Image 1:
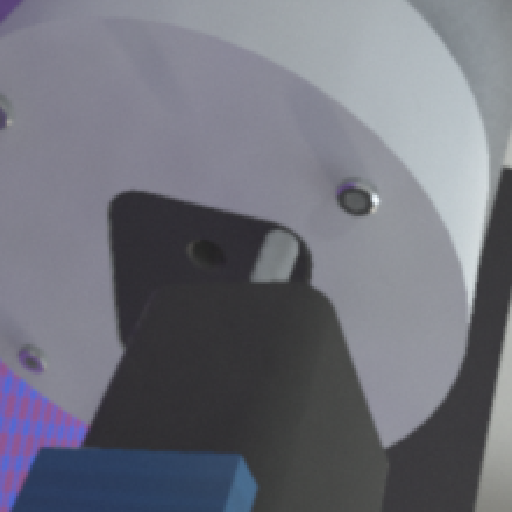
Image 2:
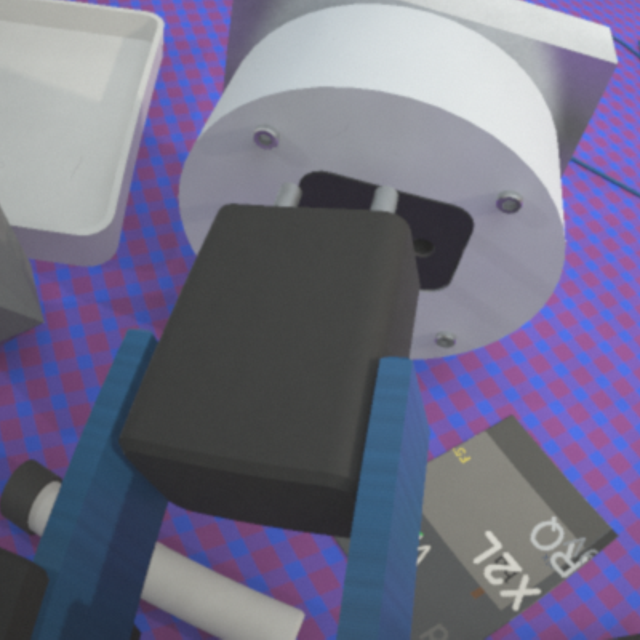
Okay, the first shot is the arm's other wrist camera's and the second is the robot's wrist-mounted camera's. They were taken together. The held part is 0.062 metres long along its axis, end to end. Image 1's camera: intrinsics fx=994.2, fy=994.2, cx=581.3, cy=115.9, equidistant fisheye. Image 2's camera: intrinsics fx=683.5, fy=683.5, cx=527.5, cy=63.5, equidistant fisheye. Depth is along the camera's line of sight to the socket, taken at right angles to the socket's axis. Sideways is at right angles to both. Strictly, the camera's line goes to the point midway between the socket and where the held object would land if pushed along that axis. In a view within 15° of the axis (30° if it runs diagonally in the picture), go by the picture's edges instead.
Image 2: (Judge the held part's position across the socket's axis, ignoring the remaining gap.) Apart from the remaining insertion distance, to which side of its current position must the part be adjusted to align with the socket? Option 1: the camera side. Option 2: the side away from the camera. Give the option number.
2
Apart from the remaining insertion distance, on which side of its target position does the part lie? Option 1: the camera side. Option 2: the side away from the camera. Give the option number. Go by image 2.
1
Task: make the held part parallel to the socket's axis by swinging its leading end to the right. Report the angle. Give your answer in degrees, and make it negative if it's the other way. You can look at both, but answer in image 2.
-1
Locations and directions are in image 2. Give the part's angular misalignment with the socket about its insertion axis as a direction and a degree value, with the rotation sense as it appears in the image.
anticlockwise 19 deg
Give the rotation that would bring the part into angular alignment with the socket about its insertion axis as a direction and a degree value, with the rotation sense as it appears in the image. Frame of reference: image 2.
clockwise 19 deg
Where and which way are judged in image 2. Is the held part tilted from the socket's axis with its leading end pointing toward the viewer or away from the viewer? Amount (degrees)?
0 deg
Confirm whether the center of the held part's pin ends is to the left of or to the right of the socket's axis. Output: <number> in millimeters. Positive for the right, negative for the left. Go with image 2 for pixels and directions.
-9.7
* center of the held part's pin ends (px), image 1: (302, 298)
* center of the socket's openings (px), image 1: (207, 304)
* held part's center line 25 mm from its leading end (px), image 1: (255, 446)
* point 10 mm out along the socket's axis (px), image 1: (186, 355)
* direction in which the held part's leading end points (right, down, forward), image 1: [0.01, -0.53, 0.85]
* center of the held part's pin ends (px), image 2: (338, 191)
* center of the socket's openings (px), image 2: (377, 236)
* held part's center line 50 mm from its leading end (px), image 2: (269, 424)
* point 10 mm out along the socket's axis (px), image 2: (370, 273)
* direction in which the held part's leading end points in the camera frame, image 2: [0.01, -0.53, 0.85]
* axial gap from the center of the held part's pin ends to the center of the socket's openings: 4.2 mm
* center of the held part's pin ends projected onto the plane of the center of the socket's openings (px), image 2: (342, 176)
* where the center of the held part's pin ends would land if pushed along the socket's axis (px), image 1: (309, 277)
